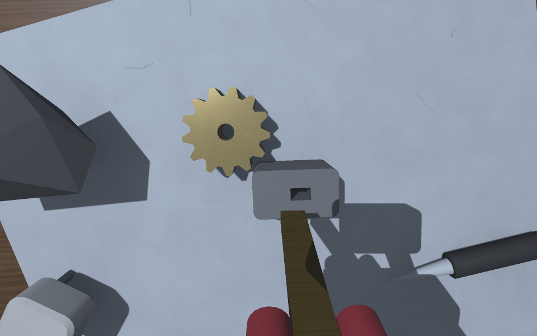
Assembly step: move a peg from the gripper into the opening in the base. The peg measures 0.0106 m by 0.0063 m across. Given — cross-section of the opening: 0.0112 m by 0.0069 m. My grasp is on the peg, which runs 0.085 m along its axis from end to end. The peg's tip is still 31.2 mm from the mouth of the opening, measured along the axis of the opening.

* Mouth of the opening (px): [300, 194]
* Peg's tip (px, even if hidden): [292, 216]
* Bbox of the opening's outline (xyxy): [290, 187, 311, 200]
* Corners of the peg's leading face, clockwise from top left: [281, 211], [303, 210], [303, 221], [281, 222]
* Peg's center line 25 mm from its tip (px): [298, 247]
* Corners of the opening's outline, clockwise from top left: [290, 188], [311, 187], [311, 200], [290, 200]
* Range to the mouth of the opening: 16.6 cm
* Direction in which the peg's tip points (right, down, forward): [-0.01, -0.29, 0.96]
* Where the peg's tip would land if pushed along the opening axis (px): [287, 197]
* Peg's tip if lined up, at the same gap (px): [308, 212]
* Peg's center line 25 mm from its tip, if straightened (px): [298, 239]
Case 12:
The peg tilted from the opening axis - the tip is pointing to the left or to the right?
Right
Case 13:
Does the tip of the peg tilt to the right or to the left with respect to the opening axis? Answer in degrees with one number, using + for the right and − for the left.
2
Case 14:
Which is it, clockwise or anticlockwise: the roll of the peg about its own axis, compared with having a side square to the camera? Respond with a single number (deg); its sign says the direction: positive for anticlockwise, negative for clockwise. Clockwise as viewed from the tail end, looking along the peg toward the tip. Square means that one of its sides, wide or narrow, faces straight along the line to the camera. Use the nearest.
-10
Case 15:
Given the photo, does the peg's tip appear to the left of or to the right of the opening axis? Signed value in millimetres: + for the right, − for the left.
-7.3
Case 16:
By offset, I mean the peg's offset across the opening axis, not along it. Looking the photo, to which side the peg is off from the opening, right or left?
Left
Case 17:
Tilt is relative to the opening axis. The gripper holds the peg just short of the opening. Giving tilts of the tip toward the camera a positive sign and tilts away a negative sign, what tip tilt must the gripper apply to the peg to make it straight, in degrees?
-7°
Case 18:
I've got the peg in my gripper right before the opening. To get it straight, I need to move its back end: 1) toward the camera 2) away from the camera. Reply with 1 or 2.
1
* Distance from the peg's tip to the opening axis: 7.3 mm
